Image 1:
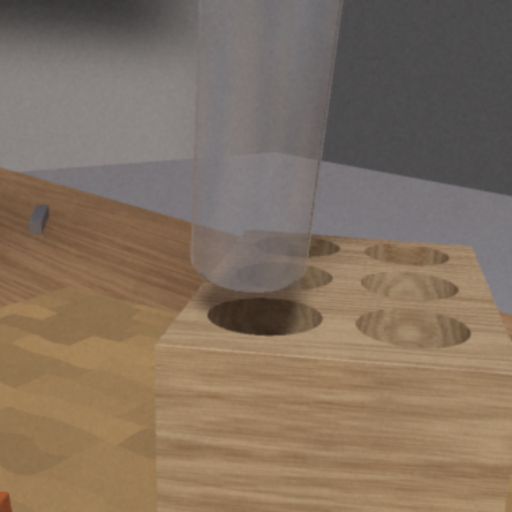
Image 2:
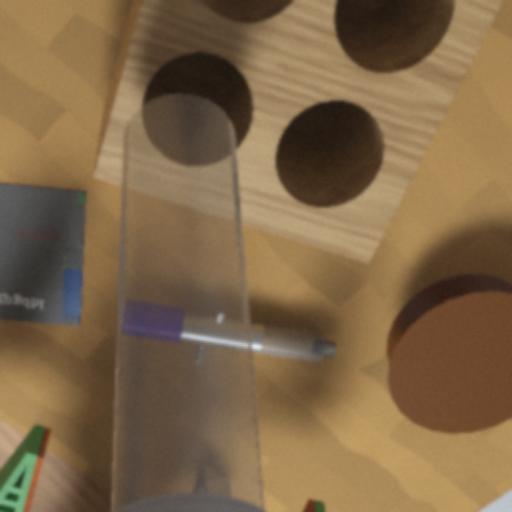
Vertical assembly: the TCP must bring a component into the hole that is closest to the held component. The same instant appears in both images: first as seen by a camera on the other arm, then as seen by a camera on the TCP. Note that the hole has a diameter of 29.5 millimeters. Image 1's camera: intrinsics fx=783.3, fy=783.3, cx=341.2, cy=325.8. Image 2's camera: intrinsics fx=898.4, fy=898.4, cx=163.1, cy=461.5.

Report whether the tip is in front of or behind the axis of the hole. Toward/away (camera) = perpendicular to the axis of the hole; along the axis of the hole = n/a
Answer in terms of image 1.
In front

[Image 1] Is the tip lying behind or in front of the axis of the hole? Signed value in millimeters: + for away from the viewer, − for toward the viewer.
-3.5
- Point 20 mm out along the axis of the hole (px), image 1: [268, 239]
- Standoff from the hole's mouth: 14.8 mm
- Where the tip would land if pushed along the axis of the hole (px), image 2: [178, 122]
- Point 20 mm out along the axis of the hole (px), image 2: [199, 138]
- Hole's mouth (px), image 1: [265, 315]
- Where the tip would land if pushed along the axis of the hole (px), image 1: [247, 319]

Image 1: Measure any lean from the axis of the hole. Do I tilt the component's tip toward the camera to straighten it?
Yes.

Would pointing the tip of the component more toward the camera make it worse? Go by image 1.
No
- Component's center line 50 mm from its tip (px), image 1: [266, 60]

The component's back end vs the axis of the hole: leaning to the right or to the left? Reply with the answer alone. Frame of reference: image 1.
Right

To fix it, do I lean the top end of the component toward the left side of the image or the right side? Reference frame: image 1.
Left side
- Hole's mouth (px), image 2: [197, 111]
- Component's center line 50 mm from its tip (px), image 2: [182, 284]

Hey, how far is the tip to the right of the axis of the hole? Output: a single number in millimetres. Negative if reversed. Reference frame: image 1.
-4.5

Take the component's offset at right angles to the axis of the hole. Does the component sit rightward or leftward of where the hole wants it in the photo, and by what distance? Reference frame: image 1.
Leftward, 4.5 mm
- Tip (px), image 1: [249, 262]
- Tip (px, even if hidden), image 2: [179, 141]

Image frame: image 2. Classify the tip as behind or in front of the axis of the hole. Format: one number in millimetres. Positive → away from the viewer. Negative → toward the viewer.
2.2

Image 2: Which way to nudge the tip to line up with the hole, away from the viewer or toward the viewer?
Toward
